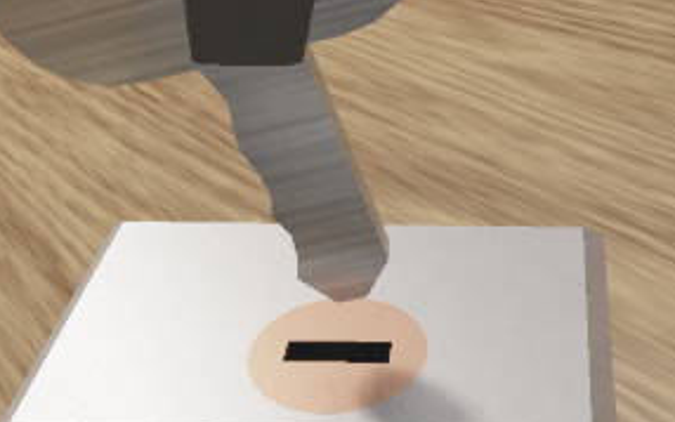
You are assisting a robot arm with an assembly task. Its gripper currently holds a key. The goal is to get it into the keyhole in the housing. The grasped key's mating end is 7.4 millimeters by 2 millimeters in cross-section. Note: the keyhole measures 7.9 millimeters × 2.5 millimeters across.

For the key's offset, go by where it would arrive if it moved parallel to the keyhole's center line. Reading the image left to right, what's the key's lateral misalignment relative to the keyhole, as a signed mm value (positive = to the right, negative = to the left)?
+2 mm
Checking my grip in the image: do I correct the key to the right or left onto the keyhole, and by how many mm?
Left, 2 mm
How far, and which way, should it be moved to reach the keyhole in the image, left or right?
2 mm left
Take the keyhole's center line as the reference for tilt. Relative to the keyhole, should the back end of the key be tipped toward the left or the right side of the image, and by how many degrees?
Toward the right side, 14.6 degrees
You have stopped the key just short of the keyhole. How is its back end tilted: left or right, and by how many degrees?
Left, 14.6°
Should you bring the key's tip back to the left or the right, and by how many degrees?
The left, 14.6°
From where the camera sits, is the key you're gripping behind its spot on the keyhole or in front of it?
Behind
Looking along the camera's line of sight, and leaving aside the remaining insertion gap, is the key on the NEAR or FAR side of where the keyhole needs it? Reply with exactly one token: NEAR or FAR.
FAR
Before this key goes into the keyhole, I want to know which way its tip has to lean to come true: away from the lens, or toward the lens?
Toward the lens
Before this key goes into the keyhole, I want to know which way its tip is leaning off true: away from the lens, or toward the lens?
Away from the lens
